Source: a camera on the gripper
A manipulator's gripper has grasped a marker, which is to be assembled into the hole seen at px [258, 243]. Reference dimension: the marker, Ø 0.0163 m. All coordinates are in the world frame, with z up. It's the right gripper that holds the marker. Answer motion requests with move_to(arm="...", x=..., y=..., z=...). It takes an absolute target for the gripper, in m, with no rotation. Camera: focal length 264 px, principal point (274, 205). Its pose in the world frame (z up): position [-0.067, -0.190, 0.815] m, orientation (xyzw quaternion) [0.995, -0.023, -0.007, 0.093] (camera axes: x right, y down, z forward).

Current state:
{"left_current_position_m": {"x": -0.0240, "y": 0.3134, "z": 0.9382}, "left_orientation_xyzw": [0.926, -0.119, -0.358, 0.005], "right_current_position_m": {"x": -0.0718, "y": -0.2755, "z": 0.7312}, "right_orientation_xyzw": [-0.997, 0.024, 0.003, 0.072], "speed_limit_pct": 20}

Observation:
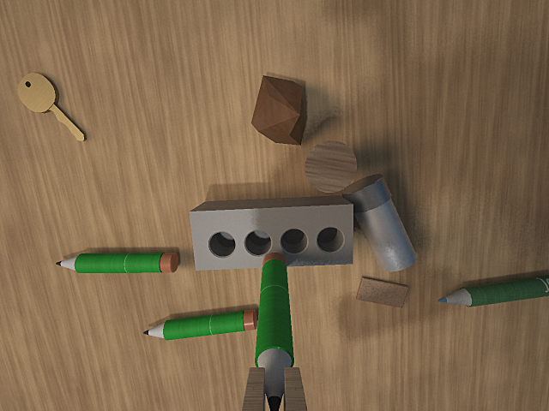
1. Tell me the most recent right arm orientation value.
[-0.997, 0.024, 0.003, 0.072]

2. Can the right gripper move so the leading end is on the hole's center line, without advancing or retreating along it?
move_to(arm="right", x=-0.0823, y=-0.2618, z=0.7312)

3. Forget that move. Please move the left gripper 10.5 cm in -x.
move_to(arm="left", x=-0.1290, y=0.3134, z=0.9382)
